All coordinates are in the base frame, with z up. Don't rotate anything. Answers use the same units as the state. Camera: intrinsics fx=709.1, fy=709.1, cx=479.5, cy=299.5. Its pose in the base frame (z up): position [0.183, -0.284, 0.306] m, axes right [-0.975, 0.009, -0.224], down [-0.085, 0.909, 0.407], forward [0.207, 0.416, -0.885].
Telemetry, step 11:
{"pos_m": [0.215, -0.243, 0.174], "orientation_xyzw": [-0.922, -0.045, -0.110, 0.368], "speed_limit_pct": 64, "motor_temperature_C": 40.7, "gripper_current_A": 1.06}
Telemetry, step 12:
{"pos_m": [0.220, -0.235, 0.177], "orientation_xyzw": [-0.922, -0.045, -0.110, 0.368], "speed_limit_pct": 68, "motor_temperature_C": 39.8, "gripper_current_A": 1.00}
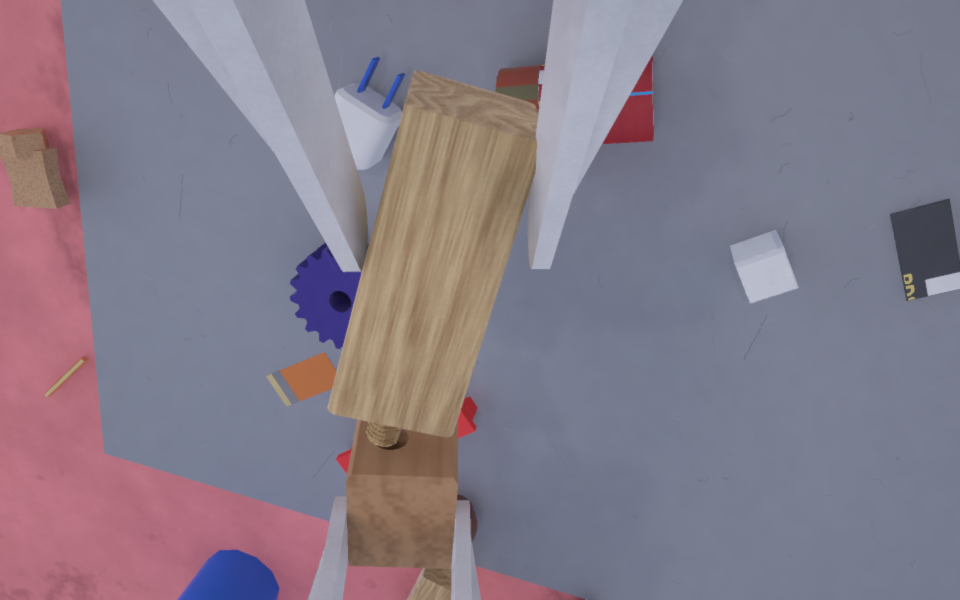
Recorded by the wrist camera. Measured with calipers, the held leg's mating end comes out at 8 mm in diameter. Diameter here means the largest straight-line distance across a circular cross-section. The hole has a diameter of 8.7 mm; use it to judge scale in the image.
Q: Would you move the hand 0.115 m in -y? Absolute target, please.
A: [0.220, -0.350, 0.177]
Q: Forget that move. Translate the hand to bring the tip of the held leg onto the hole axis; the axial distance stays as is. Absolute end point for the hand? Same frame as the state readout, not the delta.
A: [0.219, -0.235, 0.173]
